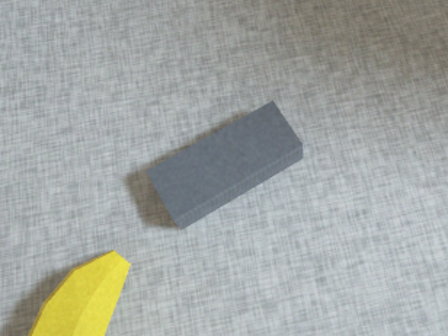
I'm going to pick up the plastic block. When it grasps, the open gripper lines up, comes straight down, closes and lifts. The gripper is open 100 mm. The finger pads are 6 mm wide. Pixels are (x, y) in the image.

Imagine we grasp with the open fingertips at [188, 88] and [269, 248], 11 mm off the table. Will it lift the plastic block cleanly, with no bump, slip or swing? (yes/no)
yes
